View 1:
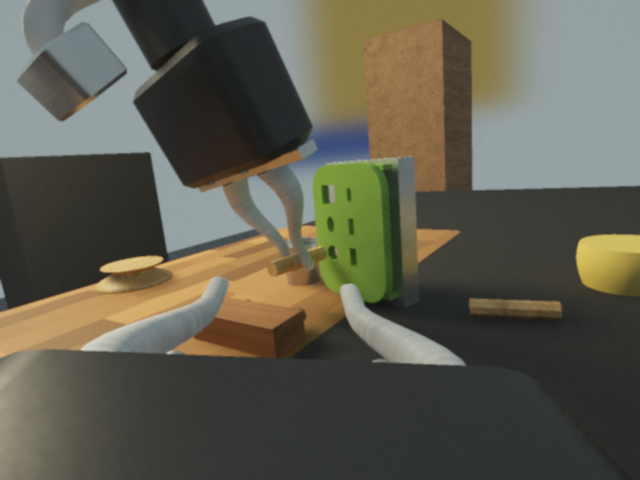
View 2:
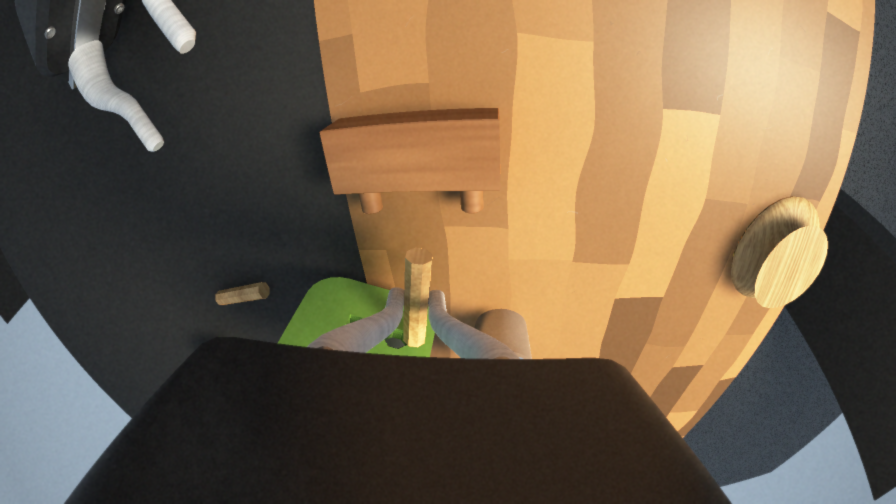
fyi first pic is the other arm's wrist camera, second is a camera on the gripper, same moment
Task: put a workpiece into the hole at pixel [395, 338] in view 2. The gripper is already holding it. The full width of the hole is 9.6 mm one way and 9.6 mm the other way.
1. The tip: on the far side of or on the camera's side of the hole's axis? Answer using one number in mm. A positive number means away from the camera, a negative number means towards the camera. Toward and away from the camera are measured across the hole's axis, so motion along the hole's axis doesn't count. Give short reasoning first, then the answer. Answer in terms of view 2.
View 2: tip at [414, 338], hole at [395, 338]
View 1: tip at [321, 252], hole at [332, 253]
Let g be the gap along the axis, d the offset away from view 2's camera, and s the offset to the right in view 2
s ≈ 7.7 mm
In view 2 it looks 1.5 mm out along the axis: 0.61 g + 0.79 d - 0.03 s = 1.5
In view 1 it looks -2.4 mm across the axis (down is positive): 0.96 d - 0.28 s = -2.4
Solving: g = 3.2 mm, d = -0.3 mm
So: -0.3
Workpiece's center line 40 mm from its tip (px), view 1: [277, 267]
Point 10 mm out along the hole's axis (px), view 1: [321, 256]
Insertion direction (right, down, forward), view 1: [0.77, -0.19, 0.61]
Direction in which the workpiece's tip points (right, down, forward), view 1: [0.68, -0.20, 0.70]
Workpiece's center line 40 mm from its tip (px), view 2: [418, 265]
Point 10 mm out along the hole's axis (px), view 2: [398, 323]
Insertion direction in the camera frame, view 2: [-0.23, 0.77, 0.60]
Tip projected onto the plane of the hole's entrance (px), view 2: [413, 342]
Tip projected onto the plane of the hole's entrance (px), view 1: [325, 251]
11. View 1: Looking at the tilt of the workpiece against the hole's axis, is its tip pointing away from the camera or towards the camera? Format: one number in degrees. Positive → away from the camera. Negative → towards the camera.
+7
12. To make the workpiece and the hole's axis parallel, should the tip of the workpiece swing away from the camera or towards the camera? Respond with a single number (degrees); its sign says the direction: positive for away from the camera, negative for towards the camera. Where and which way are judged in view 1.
-7
